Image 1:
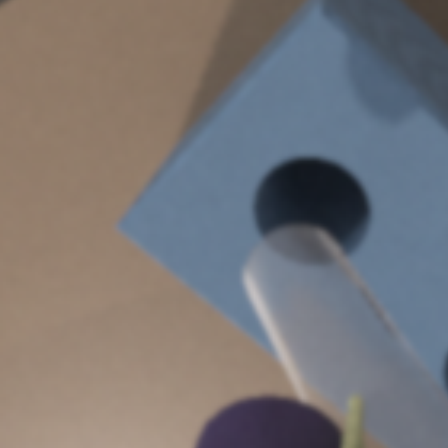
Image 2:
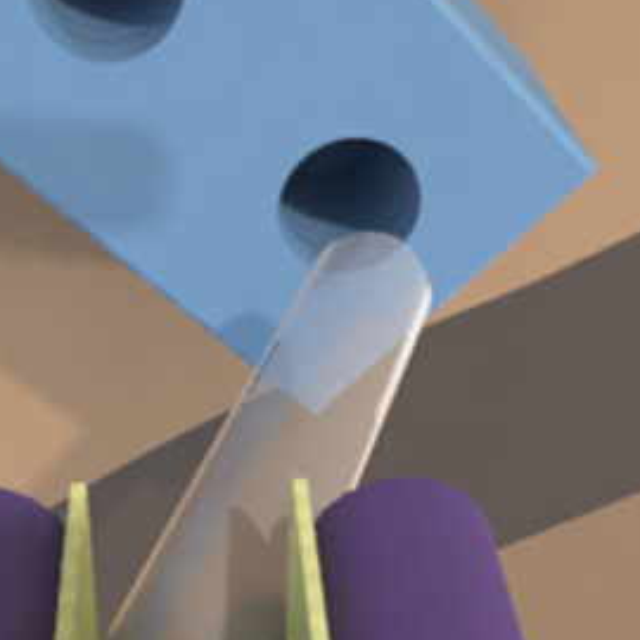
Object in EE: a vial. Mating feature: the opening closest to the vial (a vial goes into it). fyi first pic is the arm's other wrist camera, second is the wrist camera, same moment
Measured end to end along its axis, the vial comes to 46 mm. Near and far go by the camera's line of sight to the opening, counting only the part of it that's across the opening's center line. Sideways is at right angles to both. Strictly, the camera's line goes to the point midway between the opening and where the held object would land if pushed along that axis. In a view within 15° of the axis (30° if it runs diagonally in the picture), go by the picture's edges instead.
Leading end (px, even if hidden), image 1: (292, 268)
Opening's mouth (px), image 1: (312, 212)
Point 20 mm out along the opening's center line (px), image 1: (280, 300)
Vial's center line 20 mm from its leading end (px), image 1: (352, 367)
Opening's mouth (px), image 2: (349, 207)
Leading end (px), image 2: (372, 283)
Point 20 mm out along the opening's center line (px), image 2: (387, 332)
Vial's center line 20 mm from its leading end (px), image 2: (300, 432)
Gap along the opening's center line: 13.1 mm
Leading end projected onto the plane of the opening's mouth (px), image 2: (348, 206)
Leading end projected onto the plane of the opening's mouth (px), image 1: (312, 213)
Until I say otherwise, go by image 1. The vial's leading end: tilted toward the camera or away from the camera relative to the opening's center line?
Away
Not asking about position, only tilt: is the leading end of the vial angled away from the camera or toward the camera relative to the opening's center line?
Away
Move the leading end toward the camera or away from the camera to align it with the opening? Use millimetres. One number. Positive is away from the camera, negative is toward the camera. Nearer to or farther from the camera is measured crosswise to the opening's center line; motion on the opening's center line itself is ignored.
-0.1
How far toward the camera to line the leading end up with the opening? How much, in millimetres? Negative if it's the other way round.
+0.1
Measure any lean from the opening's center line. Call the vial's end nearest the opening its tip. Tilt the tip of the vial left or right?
Right
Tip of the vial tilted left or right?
Left
